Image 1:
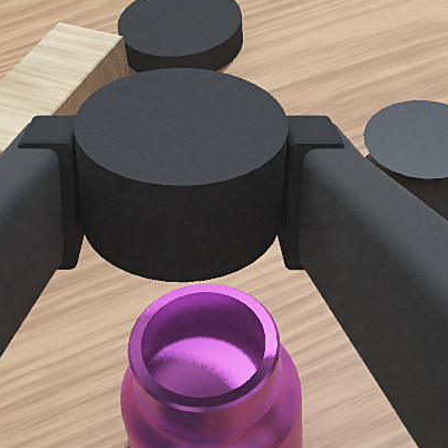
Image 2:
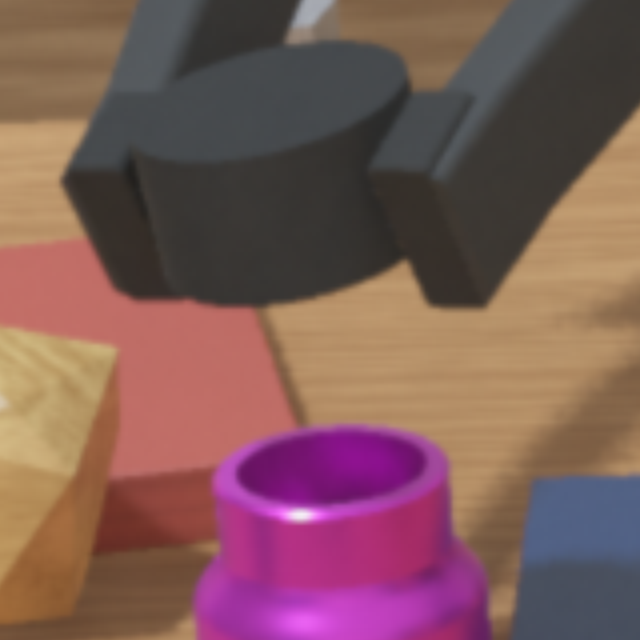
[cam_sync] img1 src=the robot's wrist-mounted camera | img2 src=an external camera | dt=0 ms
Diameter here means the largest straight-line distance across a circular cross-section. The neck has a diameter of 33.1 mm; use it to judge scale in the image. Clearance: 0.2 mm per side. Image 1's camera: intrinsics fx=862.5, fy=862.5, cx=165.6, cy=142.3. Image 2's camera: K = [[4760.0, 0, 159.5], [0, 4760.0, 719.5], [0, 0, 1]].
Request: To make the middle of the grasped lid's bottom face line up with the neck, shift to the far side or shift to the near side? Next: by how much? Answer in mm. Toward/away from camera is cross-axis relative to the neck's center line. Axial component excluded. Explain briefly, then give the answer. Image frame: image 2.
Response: Image 2: lower end at [302, 245], neck at [331, 467]
Image 1: lower end at [180, 214], neck at [202, 341]
Let g be the gap along the axis, d the offset away from image 2's camera, and s the offset to the right in image 2
s ≈ -1.5 mm
In image 2 it looks 30.3 mm out along the axis: 0.92 g + 0.38 d = 30.3
In image 1 it looks 24.4 mm out along the axis: 0.58 g - 0.73 d - 0.36 s = 24.4
Solving: g = 35.0 mm, d = -4.9 mm
Answer: Far side, 4.9 mm
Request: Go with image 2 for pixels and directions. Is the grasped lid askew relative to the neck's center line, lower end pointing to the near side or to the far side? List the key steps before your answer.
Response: Lower end at [302, 245]
20 mm back along its center line: [269, 110]
If it were straight, that would be at [292, 104]
The difference has a component of 2.5 px to the near side
At about 2.33 px/mm, that's 2.5 / 2.33 = 1.1 mm
Its upper end leans asin(1.1 / 20) = 3° that way, so its lower end points to the far side
Answer: Far side
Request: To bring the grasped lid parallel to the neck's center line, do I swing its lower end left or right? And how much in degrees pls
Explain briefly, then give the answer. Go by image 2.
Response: Lower end at [302, 245]
20 mm back along its center line: [269, 110]
If it were straight, that would be at [292, 104]
The difference has a component of 22.6 px left
At about 7.47 px/mm, that's 22.6 / 7.47 = 3.0 mm
Its upper end leans asin(3.0 / 20) = 9° that way, so its lower end points right
Answer: Left, 9 deg
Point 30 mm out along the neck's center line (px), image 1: [190, 250]
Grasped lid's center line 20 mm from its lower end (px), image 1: [180, 128]
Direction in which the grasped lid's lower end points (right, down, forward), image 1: [0.01, 0.82, 0.57]
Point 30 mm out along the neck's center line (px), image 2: [315, 265]
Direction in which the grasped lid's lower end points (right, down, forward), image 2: [0.24, 0.85, 0.46]
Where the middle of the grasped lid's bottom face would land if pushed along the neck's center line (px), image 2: [321, 481]
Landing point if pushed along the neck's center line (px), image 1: [196, 322]
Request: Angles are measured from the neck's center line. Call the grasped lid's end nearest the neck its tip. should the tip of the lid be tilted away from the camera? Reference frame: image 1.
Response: yes
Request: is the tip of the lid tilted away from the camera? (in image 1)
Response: no
